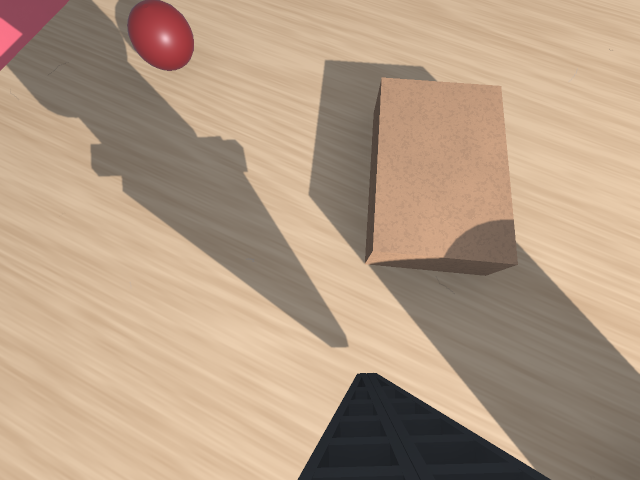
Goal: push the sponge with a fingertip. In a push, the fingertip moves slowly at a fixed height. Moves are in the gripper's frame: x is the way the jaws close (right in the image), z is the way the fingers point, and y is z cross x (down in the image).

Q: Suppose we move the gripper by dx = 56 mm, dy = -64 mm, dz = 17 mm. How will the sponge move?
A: It slides, and turns counterclockwise by about 10° (seen from above).

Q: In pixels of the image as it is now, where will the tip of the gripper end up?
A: (457, 246)

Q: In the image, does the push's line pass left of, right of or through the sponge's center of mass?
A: Right of it

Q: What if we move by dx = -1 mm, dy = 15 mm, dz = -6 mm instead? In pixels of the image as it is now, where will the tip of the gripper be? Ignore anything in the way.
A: (368, 415)

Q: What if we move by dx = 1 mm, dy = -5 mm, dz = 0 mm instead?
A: (368, 366)

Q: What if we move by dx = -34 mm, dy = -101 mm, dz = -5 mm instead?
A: (290, 174)

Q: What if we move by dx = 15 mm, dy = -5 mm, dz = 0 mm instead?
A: (397, 367)
